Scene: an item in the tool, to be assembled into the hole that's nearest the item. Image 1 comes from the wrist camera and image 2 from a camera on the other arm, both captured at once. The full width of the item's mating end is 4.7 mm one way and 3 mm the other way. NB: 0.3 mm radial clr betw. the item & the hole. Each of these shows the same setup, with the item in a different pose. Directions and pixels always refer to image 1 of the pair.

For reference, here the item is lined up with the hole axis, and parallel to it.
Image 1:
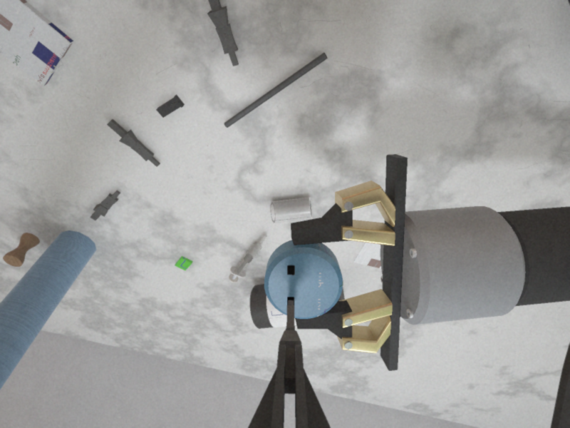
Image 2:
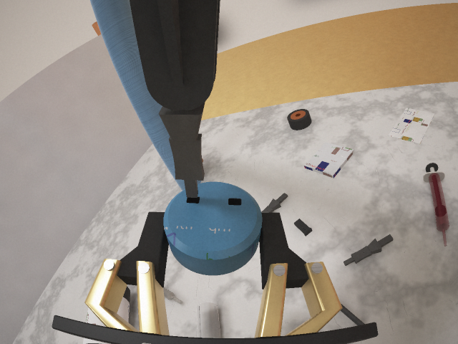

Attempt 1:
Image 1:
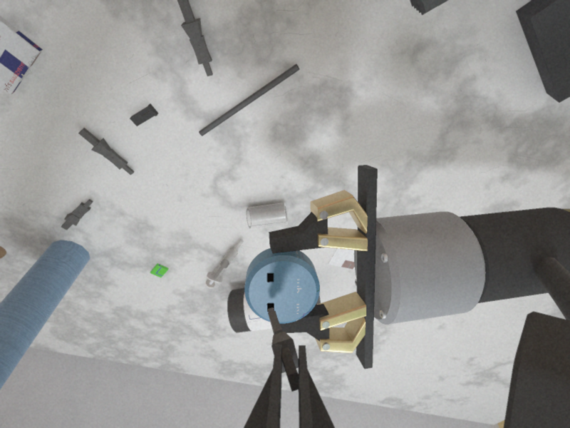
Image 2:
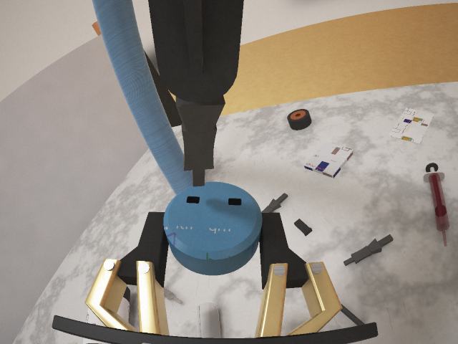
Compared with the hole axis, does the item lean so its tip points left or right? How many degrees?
left, 8 degrees
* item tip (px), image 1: (271, 312)
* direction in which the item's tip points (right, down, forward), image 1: [-0.19, -0.18, 0.97]
